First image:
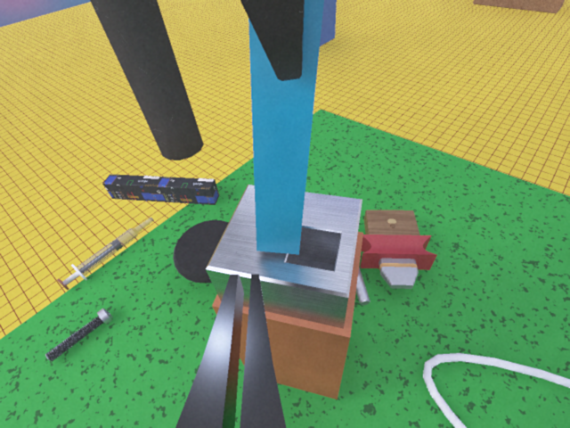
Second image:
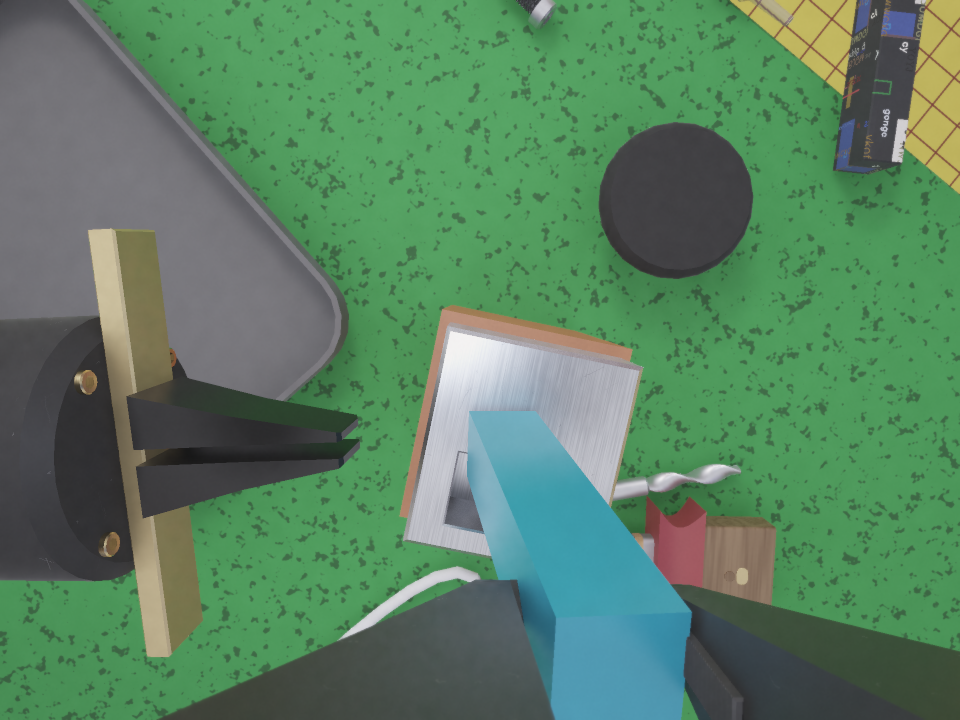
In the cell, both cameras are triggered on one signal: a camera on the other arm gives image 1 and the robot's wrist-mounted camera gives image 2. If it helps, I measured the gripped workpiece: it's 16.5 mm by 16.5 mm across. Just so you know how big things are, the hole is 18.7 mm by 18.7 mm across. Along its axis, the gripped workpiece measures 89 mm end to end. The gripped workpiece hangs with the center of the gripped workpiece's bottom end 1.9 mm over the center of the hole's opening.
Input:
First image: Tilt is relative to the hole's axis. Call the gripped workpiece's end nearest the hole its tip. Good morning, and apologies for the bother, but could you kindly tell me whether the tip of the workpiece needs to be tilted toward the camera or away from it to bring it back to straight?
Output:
Away
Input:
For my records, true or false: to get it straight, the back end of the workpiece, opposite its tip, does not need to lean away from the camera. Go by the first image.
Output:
True
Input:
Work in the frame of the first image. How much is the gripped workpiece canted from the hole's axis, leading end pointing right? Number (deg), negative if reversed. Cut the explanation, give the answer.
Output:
-6
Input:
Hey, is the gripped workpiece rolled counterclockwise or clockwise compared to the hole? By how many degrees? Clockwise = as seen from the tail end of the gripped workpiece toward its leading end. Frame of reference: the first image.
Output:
counterclockwise, 10 degrees
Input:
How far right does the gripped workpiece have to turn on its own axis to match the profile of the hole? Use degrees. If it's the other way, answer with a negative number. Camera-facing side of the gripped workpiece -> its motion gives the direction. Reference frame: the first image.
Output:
-10
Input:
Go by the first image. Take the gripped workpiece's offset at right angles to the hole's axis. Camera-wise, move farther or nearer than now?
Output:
Nearer
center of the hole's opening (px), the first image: (314, 246)
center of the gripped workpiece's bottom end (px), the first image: (279, 237)
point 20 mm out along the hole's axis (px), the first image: (313, 212)
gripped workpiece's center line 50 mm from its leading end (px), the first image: (284, 120)
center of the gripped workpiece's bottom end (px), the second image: (501, 443)
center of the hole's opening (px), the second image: (488, 496)
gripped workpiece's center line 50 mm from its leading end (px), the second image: (546, 532)
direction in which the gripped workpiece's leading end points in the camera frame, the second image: [-0.13, -0.19, 0.97]
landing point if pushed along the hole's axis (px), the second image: (500, 441)
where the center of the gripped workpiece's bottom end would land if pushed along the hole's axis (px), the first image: (280, 240)
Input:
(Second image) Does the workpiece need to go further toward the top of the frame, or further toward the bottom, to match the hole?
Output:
Further toward the bottom
